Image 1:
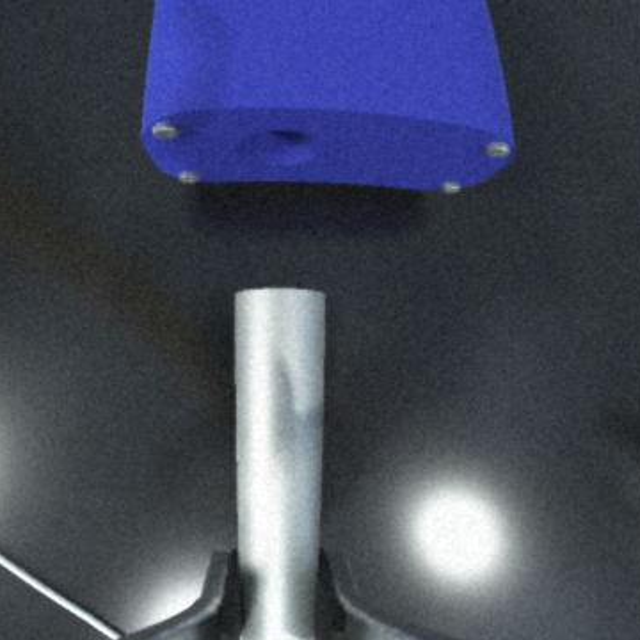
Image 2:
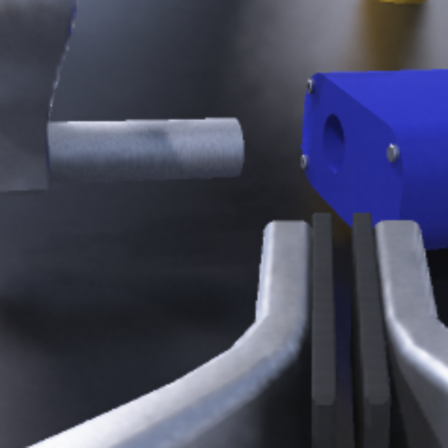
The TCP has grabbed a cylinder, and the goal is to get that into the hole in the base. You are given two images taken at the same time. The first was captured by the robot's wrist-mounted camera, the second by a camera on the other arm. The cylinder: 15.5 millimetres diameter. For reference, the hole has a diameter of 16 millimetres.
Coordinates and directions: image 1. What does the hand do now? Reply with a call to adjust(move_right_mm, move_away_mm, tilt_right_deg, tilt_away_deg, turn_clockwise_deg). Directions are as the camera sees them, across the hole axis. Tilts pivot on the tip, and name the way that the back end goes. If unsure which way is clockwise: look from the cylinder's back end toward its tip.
adjust(0.0, 0.1, 0, 0, 0)
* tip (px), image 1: [279, 294]
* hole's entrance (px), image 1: [279, 148]
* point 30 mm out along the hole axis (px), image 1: [280, 306]
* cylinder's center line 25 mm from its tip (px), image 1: [279, 434]
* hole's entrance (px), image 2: [333, 143]
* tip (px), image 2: [235, 147]
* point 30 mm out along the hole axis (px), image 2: [227, 147]
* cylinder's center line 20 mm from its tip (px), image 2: [160, 150]
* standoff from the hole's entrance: 28 mm
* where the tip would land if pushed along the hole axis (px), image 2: [333, 142]
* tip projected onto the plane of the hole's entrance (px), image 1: [279, 148]
